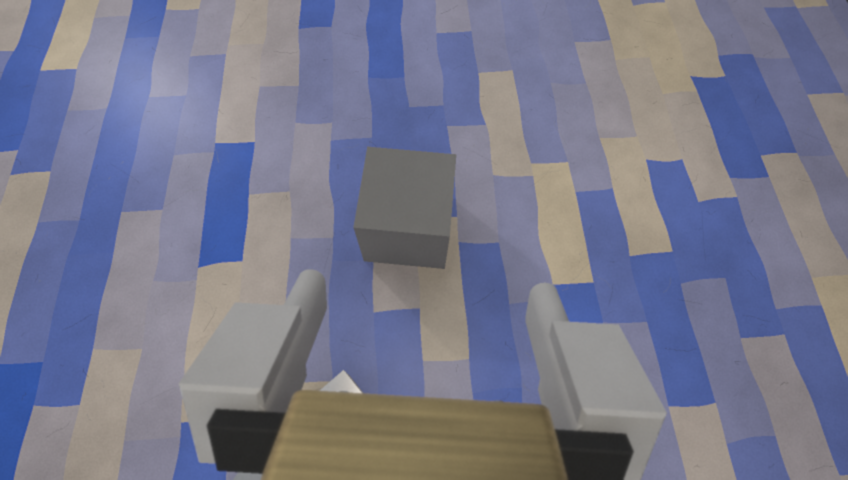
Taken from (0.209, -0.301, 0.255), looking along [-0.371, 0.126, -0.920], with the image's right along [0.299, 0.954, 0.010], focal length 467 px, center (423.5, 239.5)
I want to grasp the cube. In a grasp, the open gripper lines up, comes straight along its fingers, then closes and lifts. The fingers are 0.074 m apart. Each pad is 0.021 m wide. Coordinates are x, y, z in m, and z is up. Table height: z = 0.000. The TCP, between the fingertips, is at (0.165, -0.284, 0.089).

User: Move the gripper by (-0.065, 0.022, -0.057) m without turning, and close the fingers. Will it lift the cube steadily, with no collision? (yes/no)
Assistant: yes

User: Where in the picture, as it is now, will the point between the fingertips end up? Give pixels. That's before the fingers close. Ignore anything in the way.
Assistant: (426, 205)

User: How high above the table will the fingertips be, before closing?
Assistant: 0.032 m

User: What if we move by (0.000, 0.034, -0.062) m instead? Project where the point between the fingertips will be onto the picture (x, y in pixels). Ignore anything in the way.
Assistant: (488, 314)

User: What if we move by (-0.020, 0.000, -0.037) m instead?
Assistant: (412, 280)

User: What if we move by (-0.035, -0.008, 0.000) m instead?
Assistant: (381, 223)

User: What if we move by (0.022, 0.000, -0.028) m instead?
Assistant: (442, 369)
